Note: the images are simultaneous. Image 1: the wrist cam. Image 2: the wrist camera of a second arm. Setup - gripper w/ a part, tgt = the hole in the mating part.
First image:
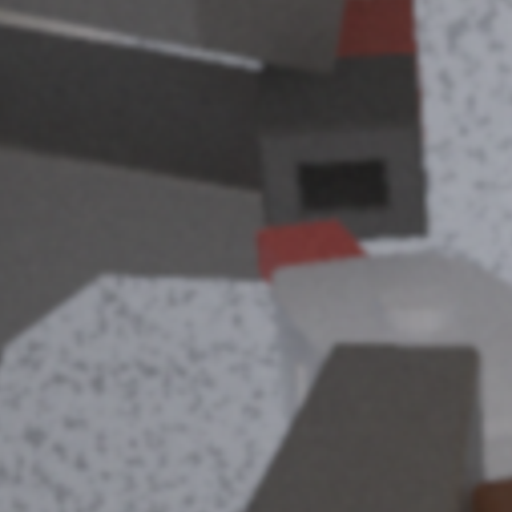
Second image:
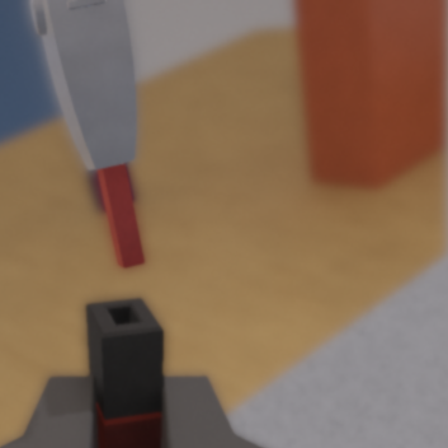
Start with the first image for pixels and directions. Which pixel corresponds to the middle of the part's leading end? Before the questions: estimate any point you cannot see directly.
(296, 245)
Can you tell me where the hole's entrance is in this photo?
(342, 186)
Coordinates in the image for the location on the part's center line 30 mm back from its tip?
(445, 415)
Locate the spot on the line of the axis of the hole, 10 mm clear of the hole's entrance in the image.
(340, 258)
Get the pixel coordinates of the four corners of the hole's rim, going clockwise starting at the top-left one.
(296, 166), (383, 161), (387, 207), (302, 212)
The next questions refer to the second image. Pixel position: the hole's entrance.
(123, 313)
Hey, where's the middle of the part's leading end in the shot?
(131, 265)
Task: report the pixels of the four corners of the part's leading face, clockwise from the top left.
(116, 266), (138, 261), (146, 264), (124, 269)
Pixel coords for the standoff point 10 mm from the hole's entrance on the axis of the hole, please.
(121, 232)
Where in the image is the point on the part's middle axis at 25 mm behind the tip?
(79, 17)
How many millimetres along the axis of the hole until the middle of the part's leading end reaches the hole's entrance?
7 mm
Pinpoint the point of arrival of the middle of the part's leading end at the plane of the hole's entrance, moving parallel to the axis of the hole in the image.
(132, 322)
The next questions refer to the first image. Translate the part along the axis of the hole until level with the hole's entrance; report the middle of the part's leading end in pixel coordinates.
(300, 196)
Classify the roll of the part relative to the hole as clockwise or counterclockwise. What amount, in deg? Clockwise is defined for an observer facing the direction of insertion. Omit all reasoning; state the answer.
clockwise, 2°
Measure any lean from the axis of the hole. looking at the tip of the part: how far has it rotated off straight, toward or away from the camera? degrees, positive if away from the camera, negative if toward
+10°
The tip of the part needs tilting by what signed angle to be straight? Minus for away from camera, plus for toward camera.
+10°
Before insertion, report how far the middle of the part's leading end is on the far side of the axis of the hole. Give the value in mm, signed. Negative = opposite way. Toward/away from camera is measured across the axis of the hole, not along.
1
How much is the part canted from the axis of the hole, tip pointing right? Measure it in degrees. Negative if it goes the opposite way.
-15
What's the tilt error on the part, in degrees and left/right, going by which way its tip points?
15° left
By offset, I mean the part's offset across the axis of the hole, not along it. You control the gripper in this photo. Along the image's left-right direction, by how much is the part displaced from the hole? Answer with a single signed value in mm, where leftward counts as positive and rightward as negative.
+3 mm
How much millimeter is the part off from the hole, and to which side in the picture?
3 mm to the left
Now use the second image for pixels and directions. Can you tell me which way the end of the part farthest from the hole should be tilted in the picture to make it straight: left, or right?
Right
